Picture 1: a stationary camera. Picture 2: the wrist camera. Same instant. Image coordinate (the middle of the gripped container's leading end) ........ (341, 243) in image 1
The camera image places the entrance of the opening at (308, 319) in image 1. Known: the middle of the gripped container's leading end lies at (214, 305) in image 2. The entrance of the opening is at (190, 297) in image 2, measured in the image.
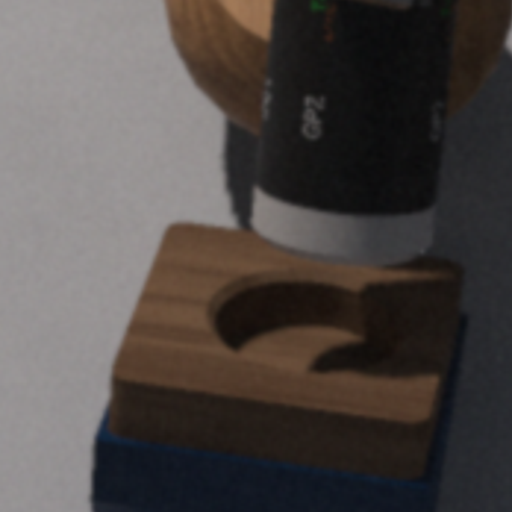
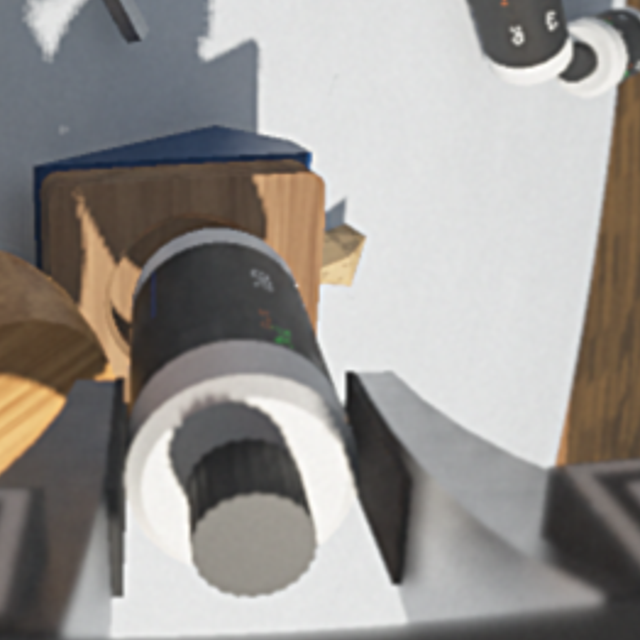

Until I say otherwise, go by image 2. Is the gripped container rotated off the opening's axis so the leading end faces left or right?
Right
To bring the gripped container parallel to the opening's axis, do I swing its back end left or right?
Right
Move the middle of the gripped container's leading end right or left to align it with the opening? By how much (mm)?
0 mm
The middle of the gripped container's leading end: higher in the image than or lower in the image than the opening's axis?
Higher
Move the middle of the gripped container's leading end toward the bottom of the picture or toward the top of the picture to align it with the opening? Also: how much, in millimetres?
4 mm down
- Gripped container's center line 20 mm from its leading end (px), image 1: (353, 121)
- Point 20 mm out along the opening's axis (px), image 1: (317, 210)
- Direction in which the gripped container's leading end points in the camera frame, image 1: [-0.10, 0.96, 0.26]
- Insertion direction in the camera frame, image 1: [-0.08, 0.88, 0.48]
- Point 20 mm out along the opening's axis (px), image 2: (223, 339)
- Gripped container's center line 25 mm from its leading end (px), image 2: (225, 369)
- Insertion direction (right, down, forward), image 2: [-0.25, -0.34, 0.91]
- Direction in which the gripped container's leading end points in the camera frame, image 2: [-0.01, -0.36, 0.93]
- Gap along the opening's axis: 15 mm
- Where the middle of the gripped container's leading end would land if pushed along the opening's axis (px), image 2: (191, 276)
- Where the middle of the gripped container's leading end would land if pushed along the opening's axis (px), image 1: (333, 323)
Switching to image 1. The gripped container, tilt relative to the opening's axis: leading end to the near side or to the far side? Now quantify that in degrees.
14° to the near side
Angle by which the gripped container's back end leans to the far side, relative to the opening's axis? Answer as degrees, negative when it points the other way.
14
